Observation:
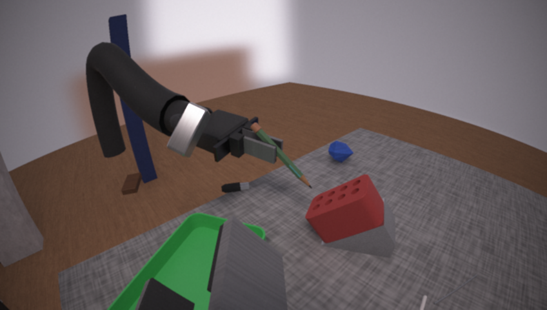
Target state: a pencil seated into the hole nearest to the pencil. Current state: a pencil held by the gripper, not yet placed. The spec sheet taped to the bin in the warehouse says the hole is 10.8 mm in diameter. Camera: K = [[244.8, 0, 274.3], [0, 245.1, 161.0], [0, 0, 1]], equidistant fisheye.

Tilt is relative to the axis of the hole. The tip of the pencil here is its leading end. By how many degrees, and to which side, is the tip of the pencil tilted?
7° to the right

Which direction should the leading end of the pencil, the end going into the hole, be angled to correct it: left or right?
left

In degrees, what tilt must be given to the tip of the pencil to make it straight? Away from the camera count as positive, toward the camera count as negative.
+7°

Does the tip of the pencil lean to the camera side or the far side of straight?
It leans to the camera side, by 7°.

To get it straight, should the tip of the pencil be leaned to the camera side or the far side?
Lean it 7° to the far side.
